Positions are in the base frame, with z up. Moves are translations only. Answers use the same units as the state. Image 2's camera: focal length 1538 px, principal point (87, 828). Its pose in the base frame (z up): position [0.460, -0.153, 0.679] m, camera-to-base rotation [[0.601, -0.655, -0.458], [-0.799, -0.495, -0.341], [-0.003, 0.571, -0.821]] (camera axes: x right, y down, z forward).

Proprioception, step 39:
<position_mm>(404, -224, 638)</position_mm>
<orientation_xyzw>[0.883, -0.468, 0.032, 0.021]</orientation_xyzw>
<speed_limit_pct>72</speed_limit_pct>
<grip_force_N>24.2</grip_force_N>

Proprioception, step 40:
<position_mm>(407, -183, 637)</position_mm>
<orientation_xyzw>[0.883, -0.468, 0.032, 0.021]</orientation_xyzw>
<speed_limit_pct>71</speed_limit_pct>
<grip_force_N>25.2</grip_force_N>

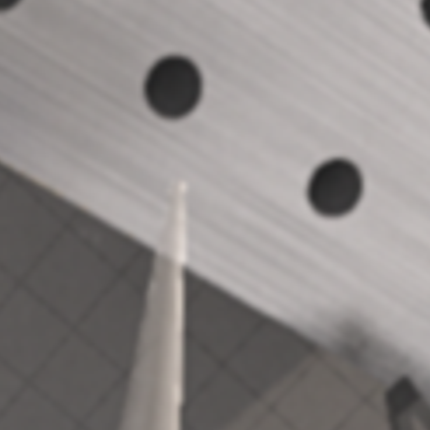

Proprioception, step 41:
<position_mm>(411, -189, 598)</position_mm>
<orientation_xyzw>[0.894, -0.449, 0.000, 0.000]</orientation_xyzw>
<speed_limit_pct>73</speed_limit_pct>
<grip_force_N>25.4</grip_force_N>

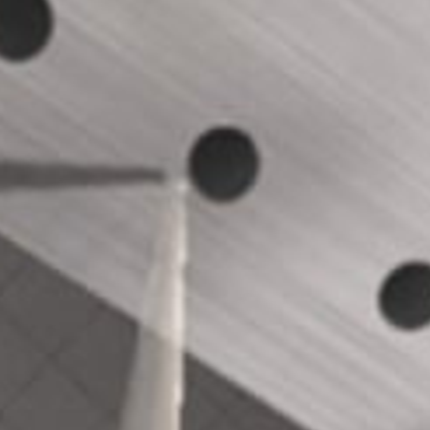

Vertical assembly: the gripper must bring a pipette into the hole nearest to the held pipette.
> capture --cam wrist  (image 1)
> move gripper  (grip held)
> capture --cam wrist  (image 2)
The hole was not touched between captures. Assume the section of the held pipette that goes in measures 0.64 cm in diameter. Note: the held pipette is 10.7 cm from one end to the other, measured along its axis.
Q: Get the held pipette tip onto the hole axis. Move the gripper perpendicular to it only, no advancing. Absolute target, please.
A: (415, -192, 598)
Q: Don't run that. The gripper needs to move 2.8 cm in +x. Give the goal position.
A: (439, -189, 598)
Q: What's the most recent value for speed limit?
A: 73%
